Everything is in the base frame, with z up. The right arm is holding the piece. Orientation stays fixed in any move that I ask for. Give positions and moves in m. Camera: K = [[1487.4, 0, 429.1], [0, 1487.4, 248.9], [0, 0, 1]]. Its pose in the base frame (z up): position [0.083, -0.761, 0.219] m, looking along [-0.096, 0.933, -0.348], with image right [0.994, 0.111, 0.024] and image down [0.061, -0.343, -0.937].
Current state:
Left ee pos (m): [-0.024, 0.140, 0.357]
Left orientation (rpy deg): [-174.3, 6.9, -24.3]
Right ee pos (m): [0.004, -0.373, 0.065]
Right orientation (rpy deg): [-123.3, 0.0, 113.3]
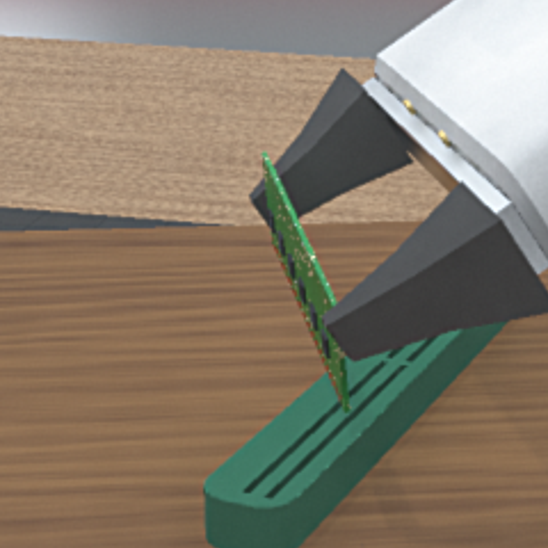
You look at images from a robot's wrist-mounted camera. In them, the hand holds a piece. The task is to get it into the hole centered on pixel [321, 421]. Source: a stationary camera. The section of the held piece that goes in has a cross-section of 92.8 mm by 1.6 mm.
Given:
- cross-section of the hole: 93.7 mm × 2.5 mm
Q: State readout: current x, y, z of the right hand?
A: [0.004, -0.373, 0.065]
